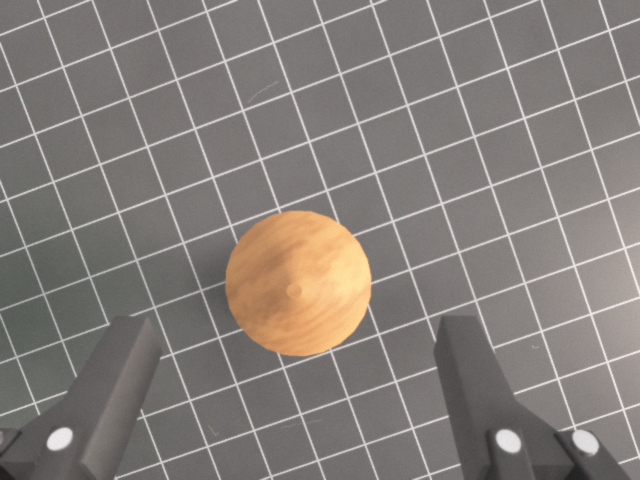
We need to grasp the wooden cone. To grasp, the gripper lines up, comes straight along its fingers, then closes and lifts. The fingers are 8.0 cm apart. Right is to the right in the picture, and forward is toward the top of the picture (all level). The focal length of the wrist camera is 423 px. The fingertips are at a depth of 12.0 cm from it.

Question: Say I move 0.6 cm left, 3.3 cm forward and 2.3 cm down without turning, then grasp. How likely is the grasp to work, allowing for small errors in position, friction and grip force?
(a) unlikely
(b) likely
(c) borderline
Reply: a

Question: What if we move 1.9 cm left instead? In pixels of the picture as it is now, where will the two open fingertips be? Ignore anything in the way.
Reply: [91, 333] and [370, 333]
